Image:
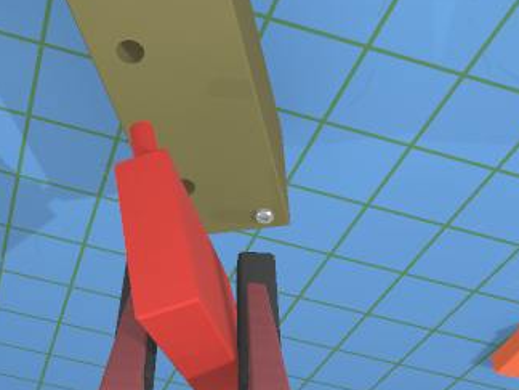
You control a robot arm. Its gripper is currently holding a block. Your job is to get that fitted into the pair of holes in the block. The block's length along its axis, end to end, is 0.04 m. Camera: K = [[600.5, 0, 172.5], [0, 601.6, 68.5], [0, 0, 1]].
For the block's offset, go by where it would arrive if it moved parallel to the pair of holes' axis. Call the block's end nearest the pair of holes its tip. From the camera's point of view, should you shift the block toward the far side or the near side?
The near side
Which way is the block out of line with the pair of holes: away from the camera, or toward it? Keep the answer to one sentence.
It is out of line away from the camera.
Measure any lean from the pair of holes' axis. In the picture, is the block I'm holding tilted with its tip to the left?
Yes
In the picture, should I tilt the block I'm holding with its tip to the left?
No
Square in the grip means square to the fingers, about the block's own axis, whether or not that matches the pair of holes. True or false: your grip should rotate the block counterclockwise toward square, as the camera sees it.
False
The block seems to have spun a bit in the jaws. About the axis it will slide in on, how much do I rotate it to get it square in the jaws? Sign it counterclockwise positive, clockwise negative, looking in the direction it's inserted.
-16°
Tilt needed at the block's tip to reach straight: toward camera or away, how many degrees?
Away, 4°
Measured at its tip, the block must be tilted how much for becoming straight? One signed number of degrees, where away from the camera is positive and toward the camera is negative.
+4°
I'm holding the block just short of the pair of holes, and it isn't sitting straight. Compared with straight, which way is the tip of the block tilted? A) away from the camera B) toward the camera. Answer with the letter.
B
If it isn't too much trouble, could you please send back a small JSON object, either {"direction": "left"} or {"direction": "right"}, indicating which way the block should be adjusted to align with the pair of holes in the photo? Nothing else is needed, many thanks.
{"direction": "left"}
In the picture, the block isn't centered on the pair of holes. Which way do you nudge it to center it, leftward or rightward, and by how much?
Leftward, 4 mm
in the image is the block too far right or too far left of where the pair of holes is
too far right
